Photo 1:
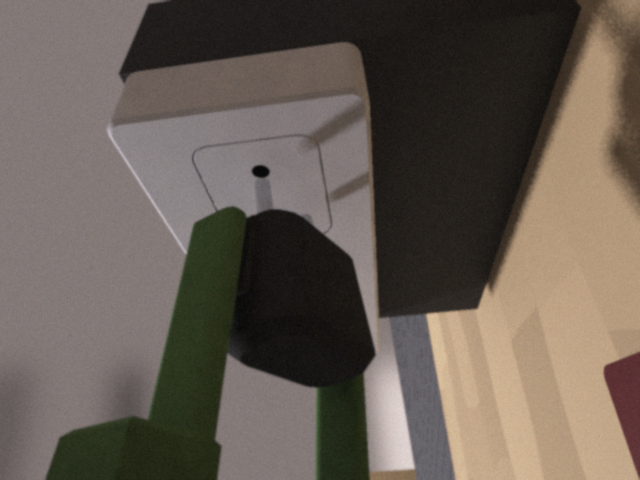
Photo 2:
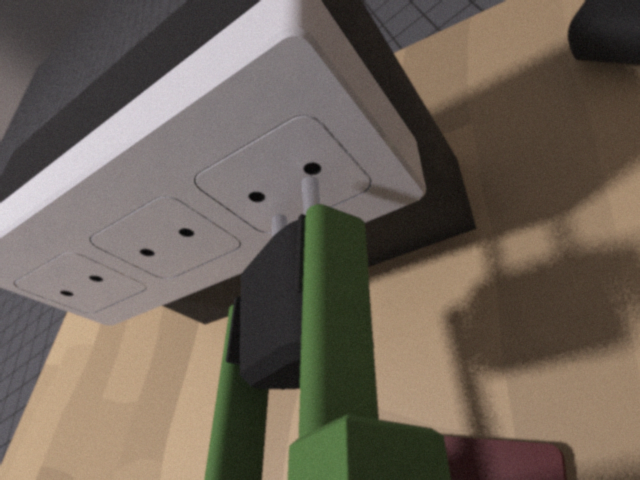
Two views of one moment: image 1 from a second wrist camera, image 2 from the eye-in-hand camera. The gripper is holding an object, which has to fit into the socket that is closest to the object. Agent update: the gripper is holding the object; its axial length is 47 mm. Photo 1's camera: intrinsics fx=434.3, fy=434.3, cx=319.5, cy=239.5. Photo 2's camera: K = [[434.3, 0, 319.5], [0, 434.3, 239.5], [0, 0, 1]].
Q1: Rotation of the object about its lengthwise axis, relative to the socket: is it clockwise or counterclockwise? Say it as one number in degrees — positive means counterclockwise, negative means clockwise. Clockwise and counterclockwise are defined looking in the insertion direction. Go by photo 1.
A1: 27
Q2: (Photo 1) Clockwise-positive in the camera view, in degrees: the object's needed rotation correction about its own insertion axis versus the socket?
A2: 27°
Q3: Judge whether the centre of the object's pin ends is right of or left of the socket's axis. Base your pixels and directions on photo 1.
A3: right
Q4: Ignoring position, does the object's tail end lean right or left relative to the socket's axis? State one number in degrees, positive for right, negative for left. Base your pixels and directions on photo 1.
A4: 7
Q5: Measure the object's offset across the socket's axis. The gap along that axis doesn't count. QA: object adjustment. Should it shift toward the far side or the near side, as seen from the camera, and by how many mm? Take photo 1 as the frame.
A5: Far side, 1 mm
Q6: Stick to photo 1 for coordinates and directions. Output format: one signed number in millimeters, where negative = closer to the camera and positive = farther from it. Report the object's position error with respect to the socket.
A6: -1
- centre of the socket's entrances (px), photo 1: [268, 196]
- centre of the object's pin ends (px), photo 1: [284, 201]
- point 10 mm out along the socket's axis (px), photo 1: [267, 224]
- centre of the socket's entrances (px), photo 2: [283, 183]
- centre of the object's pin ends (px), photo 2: [293, 199]
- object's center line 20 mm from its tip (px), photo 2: [297, 266]
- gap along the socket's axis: 3 mm
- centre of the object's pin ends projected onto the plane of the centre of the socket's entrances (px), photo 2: [293, 192]
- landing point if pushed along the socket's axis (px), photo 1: [284, 194]
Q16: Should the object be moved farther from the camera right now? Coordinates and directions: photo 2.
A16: No
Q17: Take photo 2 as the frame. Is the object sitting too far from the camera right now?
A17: Yes
